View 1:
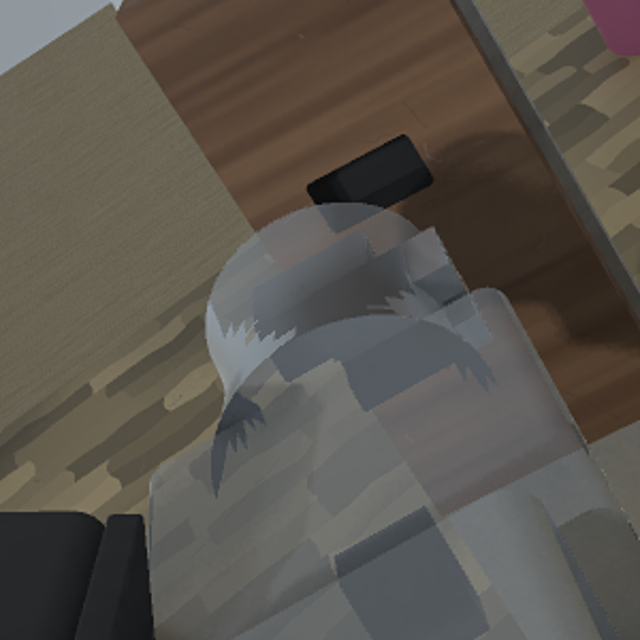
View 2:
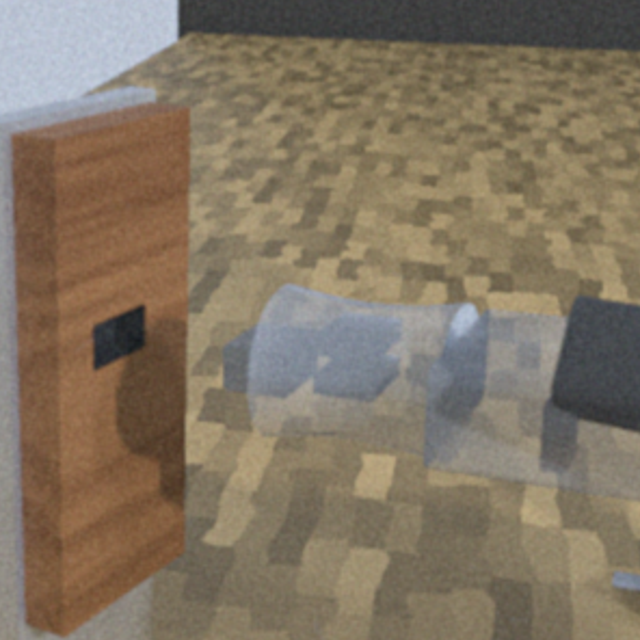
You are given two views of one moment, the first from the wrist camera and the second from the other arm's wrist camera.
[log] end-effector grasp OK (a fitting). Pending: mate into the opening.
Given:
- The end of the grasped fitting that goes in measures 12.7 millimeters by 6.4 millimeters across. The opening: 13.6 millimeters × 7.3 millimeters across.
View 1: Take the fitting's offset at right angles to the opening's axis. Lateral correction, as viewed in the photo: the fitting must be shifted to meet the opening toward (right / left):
Right
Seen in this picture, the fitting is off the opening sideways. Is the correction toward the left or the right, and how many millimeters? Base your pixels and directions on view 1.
Toward the right, 5.7 mm
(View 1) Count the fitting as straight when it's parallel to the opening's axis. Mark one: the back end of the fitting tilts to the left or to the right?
right
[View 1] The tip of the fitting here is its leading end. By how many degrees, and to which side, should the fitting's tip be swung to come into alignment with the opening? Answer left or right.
6.0 degrees, right
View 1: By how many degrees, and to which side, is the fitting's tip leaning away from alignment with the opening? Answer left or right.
6.0 degrees, left
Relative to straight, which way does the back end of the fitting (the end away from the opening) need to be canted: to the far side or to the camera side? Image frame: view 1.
Far side
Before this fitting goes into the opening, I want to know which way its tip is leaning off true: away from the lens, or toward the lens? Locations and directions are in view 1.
Away from the lens
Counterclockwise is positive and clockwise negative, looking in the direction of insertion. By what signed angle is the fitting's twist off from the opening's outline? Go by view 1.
-1.9°
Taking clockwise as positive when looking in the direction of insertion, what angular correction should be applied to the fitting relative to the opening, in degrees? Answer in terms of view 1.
-1.9°
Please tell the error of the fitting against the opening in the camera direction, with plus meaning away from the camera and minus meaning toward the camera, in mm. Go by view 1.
-0.8 mm
